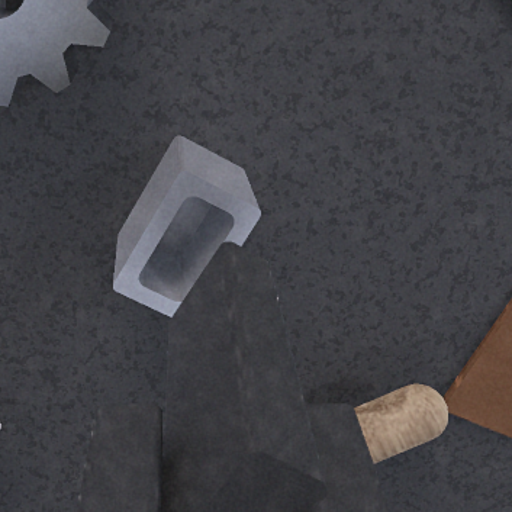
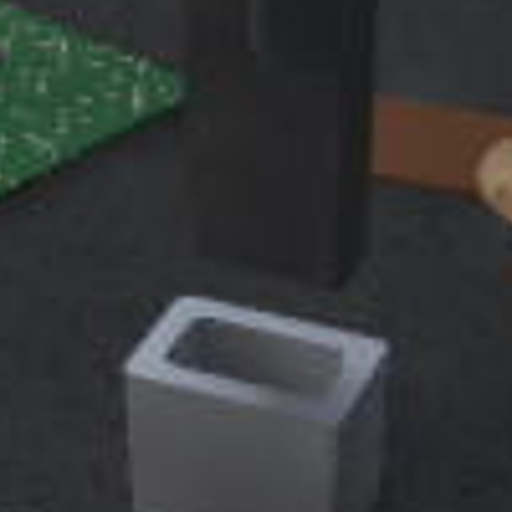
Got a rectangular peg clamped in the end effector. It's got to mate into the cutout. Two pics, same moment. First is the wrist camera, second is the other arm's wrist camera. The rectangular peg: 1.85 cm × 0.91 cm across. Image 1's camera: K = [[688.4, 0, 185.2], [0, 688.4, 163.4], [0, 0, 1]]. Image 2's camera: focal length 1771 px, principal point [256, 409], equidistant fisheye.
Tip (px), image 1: [218, 296]
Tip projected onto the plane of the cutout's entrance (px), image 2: [278, 329]
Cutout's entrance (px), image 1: [186, 250]
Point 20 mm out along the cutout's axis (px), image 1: [193, 310]
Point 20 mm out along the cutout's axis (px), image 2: [255, 202]
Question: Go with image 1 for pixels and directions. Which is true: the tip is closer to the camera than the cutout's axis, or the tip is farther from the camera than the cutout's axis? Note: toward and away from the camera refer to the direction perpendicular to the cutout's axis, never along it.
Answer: Farther
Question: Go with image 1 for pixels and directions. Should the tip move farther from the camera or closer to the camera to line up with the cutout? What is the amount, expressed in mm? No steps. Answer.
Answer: Closer, 3.7 mm
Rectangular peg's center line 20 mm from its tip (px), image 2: [279, 94]
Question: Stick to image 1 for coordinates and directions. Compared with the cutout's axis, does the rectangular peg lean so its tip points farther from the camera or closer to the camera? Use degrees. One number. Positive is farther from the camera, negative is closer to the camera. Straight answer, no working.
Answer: 1
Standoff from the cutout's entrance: 10.6 mm
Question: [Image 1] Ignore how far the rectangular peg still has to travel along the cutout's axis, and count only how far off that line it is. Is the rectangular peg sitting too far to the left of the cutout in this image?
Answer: No
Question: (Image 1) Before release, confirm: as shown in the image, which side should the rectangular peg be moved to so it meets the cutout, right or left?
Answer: Left
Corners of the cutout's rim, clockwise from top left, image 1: [188, 192], [238, 218], [183, 305], [134, 282]
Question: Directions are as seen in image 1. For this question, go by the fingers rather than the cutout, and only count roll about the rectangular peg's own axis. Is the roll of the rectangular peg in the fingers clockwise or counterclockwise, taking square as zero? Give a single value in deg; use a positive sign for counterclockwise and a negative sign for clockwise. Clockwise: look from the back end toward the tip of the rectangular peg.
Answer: -31
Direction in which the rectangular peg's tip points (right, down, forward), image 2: [0.00, 0.75, 0.66]
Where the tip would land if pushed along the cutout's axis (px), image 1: [213, 265]
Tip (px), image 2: [278, 250]
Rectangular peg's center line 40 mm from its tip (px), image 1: [236, 483]
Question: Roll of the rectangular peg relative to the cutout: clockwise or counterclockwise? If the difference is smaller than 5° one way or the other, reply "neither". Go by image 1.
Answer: neither
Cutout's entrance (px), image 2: [256, 356]
